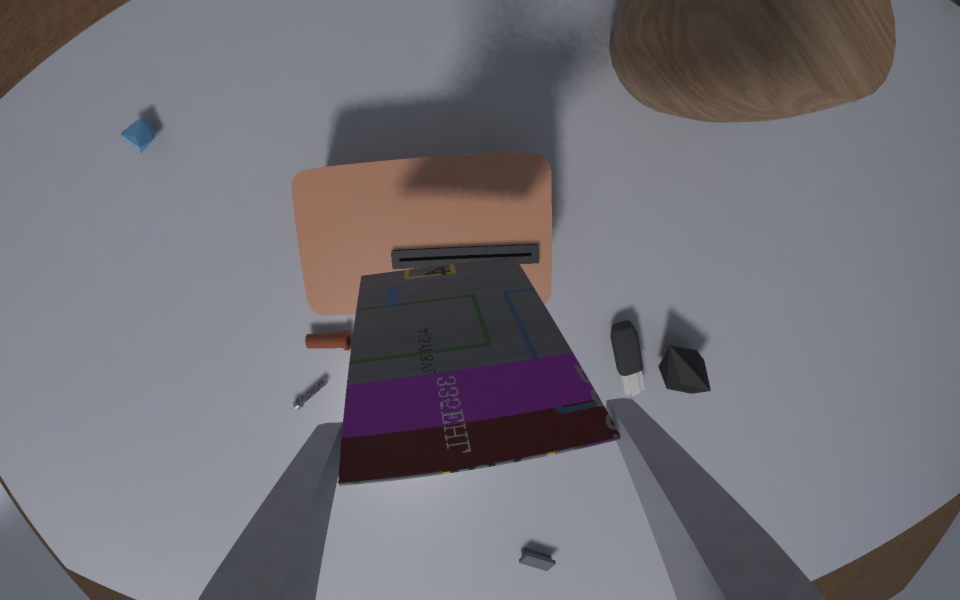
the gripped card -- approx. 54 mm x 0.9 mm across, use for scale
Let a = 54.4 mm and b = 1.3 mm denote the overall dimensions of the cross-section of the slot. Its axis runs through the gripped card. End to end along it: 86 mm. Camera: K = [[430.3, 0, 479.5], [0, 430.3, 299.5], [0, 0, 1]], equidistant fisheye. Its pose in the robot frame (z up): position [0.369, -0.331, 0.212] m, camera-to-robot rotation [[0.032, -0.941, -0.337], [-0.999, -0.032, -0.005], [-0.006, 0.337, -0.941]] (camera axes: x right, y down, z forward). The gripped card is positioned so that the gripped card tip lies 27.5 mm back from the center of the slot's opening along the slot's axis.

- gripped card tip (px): (438, 266)
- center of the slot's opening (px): (464, 256)
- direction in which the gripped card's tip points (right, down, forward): [-0.18, -0.49, 0.86]
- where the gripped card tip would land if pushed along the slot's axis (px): (445, 248)
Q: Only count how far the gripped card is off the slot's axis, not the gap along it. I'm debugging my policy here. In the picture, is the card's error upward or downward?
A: Upward
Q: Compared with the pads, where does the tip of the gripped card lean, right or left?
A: left
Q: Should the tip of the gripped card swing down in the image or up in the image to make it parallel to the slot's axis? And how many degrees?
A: down, 10 degrees
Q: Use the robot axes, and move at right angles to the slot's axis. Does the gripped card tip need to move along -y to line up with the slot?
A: yes
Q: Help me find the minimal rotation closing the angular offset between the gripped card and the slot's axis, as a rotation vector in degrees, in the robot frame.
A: [-11, 9, 0]
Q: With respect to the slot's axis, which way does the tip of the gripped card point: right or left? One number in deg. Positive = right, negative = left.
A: -10
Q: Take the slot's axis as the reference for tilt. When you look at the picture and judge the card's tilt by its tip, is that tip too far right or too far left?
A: The tip is too far left.
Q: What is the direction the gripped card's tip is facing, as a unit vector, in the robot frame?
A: [0.16, 0.19, -0.97]
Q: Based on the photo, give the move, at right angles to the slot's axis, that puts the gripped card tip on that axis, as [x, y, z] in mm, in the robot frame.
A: [-3.1, -7.9, 0.0]
